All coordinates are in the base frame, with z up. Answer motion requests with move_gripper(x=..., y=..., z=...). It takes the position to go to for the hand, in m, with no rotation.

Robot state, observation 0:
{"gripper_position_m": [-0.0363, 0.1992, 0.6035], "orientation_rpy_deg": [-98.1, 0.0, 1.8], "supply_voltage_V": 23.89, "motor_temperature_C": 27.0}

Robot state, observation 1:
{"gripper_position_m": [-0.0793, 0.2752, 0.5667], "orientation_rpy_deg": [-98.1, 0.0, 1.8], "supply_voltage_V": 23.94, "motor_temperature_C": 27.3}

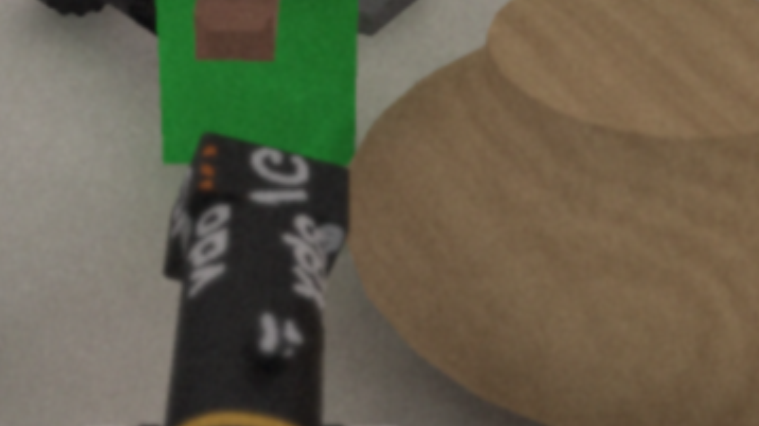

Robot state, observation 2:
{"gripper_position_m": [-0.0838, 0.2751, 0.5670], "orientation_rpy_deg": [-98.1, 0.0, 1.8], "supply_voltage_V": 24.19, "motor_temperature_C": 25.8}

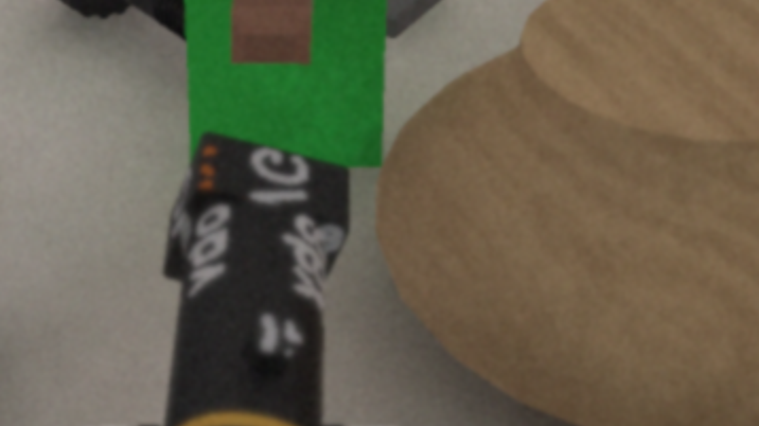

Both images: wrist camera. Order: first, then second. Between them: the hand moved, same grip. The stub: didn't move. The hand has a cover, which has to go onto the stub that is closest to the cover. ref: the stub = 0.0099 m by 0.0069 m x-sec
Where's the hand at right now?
[-0.0838, 0.2751, 0.5670]
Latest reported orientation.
[-98.1, 0.0, 1.8]
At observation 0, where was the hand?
[-0.0363, 0.1992, 0.6035]
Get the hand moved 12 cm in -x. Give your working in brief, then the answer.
Now at [-0.0838, 0.2751, 0.5670]
Move by [-0.1200, 0.0000, 0.0000]
x: -0.0838 - 0.1200 = -0.2038
y: 0.2751 + 0.0000 = 0.2751
z: 0.5670 + 0.0000 = 0.5670
Final answer: move_gripper(x=-0.2038, y=0.2751, z=0.5670)
